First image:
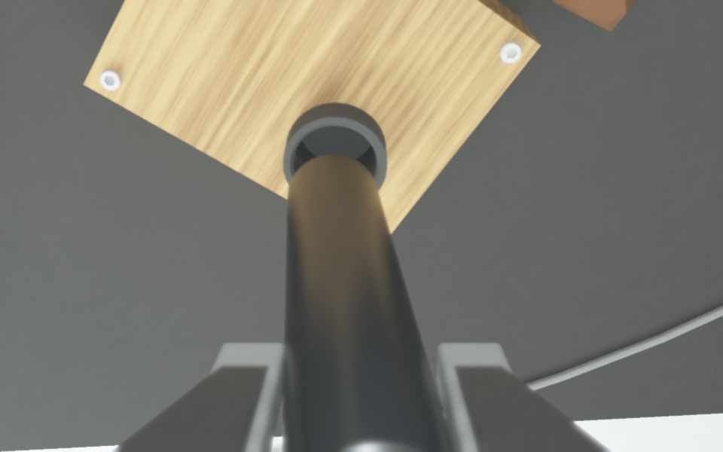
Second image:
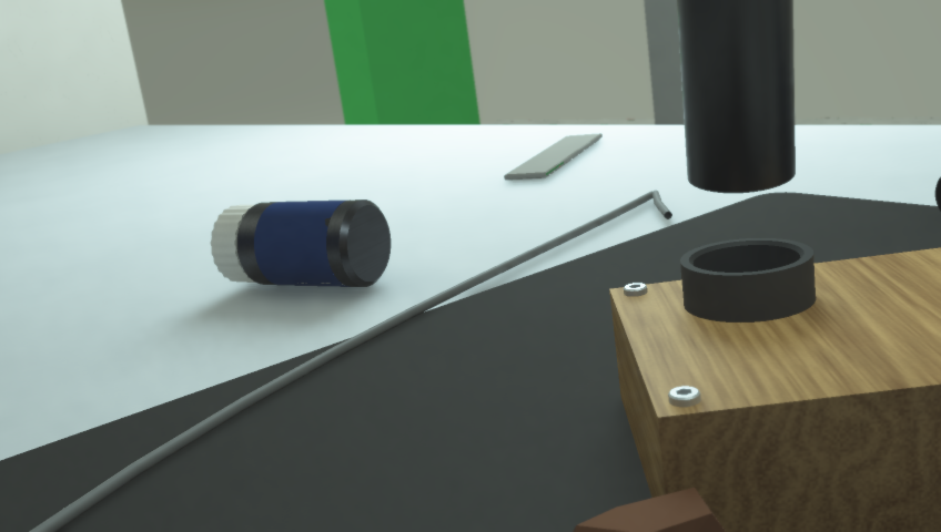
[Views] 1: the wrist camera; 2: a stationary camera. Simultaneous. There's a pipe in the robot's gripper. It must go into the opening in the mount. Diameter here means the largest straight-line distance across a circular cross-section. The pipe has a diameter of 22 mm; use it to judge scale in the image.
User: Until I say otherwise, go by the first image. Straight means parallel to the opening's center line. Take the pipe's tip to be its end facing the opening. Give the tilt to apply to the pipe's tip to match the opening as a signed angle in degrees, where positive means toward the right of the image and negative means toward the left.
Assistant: +4°

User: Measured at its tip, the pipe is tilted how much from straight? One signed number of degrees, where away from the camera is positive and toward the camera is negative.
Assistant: +7°

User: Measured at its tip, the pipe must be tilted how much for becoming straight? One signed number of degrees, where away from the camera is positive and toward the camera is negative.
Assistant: -7°
